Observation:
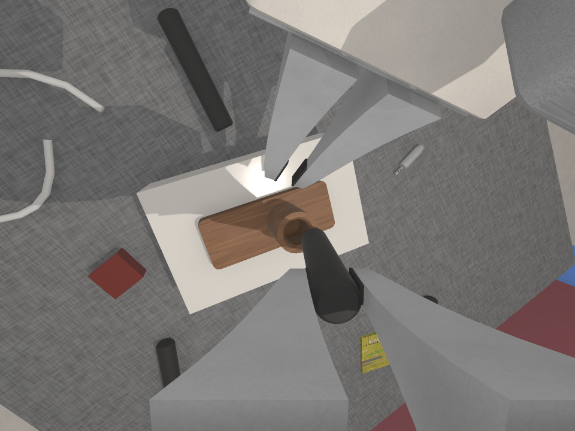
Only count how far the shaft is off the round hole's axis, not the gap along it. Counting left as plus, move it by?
13 mm
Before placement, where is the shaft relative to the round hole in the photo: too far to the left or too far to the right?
It's too far to the right.
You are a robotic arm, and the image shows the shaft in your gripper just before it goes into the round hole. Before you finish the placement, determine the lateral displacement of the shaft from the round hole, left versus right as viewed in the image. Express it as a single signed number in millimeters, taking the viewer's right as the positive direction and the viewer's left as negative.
+13 mm
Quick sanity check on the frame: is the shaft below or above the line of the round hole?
Below
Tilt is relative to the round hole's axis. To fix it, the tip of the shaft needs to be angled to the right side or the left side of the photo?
It needs to be angled to the left side.
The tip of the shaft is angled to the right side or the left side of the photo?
It is angled to the right side.
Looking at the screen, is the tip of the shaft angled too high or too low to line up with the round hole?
Too low
